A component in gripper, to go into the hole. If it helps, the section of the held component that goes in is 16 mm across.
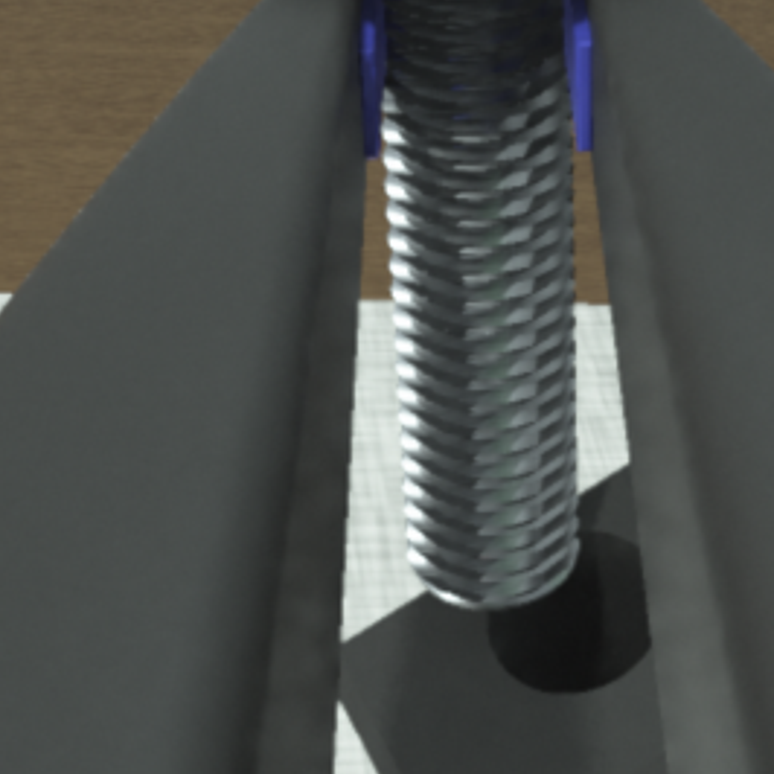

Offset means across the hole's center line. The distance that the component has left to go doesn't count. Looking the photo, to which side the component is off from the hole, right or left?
Left
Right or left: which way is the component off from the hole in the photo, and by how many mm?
Left, 4.7 mm
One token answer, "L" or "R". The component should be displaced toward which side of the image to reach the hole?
R
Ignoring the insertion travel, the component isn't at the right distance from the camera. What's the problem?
It's too far from the camera.
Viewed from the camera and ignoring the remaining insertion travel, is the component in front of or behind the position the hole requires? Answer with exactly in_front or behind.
behind
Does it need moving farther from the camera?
No.
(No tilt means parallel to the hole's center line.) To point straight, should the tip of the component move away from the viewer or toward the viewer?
away
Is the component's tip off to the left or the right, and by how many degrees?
The left, 17°
